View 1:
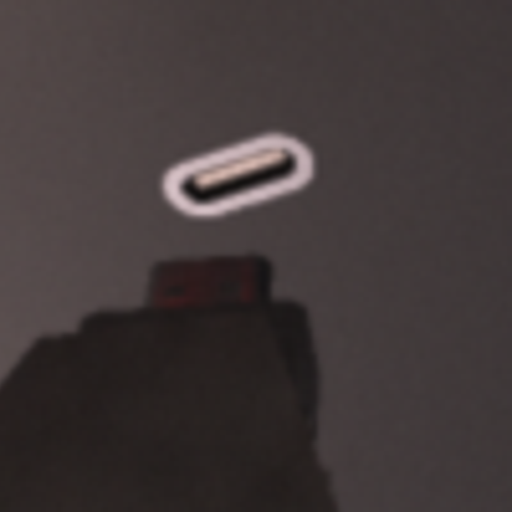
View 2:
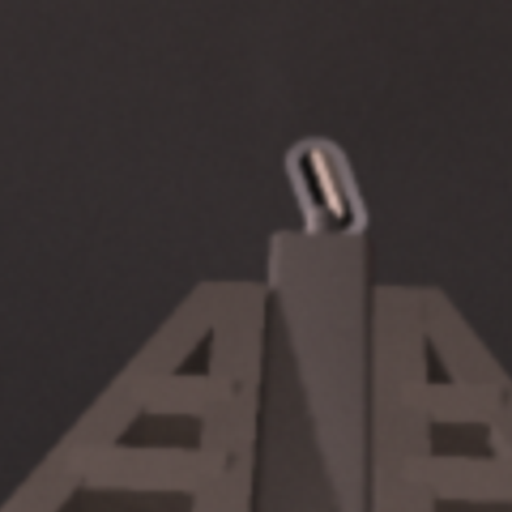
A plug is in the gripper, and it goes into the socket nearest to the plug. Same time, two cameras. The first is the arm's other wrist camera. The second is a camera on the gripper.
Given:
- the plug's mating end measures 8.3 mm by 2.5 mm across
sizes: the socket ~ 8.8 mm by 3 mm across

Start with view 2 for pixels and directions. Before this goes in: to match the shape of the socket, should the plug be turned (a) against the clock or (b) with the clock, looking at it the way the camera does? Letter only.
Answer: a
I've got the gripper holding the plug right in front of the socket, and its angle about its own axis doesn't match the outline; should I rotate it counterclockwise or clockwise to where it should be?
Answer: Rotate it 18° counterclockwise.
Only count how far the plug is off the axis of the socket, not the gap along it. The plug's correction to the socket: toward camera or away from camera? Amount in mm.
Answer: Away from camera, 1.0 mm.
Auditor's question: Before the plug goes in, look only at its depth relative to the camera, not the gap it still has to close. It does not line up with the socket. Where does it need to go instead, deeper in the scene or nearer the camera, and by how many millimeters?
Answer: Deeper in the scene, 1.0 mm
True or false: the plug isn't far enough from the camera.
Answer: True
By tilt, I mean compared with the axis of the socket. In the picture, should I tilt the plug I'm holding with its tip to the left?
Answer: No
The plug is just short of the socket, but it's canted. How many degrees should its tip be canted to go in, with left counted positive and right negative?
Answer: -2°
